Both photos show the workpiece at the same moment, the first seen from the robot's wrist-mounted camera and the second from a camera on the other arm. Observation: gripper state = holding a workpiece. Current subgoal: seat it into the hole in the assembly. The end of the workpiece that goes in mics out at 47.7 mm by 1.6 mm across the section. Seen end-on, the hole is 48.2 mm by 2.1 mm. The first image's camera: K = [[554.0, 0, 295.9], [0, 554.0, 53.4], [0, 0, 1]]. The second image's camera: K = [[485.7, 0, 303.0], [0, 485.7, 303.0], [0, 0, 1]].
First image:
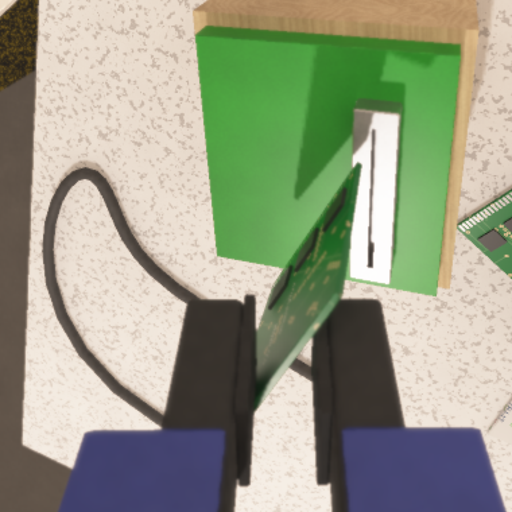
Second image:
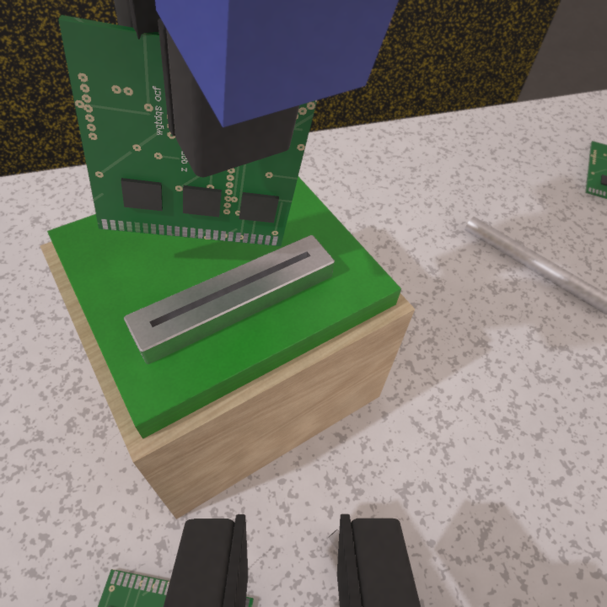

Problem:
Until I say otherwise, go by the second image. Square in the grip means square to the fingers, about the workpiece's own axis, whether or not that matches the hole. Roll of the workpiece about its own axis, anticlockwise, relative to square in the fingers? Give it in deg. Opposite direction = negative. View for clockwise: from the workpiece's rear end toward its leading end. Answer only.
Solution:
-29

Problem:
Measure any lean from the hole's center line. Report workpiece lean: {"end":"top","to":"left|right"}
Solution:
{"end":"top","to":"right"}

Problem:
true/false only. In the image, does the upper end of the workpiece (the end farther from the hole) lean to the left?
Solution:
false

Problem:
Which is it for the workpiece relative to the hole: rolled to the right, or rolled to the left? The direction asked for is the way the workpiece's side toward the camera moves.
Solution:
left

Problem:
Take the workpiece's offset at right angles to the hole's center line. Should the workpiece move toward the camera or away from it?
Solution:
toward

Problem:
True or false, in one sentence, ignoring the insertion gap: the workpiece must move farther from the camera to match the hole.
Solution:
False, it must not move farther from the camera.
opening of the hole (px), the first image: (372, 202)
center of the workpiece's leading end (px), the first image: (315, 226)
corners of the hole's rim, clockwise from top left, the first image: (371, 128), (379, 129), (373, 268), (366, 267)
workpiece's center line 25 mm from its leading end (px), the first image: (300, 284)
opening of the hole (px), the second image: (234, 286)
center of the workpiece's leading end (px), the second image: (193, 236)
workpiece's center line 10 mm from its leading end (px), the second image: (194, 209)
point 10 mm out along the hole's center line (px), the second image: (232, 263)
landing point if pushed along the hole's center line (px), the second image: (197, 257)
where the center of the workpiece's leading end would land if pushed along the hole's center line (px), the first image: (322, 207)
